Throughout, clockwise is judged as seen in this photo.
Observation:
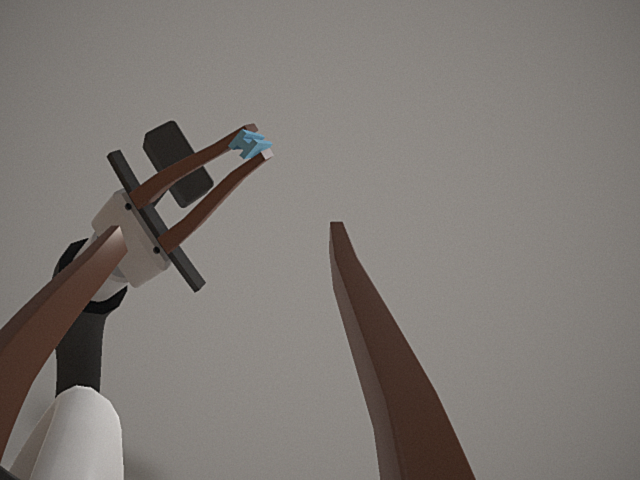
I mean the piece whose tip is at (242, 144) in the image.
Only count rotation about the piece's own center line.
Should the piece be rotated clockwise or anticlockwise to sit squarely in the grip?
Clockwise
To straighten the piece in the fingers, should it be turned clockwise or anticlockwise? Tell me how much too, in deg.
Clockwise, 17.4°
